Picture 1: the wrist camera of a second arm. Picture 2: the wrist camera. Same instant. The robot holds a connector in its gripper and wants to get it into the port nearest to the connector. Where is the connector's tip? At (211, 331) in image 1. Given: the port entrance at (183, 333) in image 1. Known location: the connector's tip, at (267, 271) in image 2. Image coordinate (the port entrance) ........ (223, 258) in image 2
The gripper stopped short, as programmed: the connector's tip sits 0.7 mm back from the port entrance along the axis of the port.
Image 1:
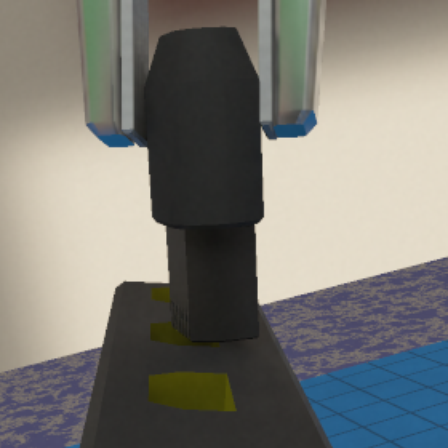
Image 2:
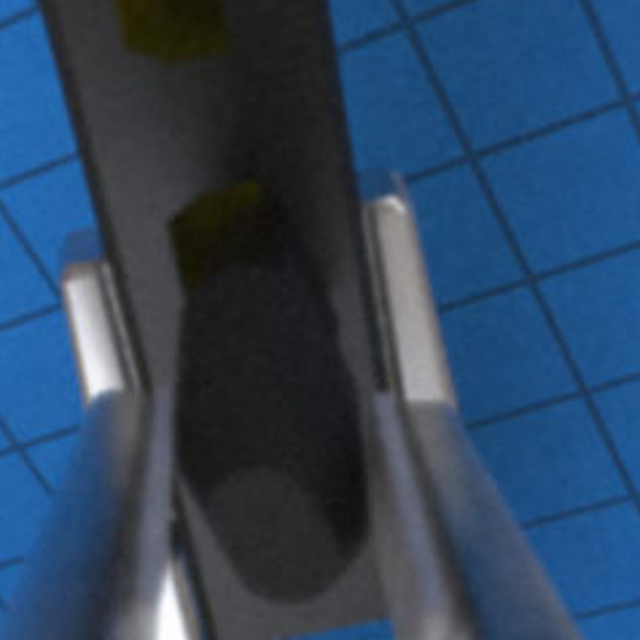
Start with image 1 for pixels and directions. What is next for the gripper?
Tilt the connector's tail end 6 deg to the right, pivoting on its leading end. Turn it 13 deg clockwise, as seen from its tail end. Shift the connector 3.8 mm to the left and 1.6 mm away from the viewer. Then guide it straight in.
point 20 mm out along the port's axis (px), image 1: (191, 181)
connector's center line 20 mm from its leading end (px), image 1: (204, 178)
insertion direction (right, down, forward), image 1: [-0.05, 0.96, 0.29]
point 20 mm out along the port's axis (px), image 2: (248, 383)
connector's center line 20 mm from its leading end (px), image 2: (270, 398)
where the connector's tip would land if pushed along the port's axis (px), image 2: (266, 267)
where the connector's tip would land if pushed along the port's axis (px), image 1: (211, 337)
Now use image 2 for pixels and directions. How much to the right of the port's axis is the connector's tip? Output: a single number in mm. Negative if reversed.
3.7
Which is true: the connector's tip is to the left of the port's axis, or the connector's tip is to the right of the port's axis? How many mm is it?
3.7 mm right
